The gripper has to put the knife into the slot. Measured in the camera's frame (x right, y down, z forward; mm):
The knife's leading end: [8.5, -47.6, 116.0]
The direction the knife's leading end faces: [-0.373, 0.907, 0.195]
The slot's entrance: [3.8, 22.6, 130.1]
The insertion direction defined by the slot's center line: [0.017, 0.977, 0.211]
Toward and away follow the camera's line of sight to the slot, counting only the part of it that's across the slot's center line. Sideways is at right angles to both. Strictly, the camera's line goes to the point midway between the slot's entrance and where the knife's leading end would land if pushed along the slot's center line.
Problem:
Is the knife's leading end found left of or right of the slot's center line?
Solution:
Right
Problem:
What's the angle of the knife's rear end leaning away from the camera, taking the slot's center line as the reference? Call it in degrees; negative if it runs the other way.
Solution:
1
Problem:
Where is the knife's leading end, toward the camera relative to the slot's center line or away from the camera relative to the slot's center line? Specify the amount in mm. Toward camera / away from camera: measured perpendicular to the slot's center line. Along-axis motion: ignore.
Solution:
1 mm away
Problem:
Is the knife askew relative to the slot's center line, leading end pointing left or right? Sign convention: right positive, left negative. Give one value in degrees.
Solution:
-23
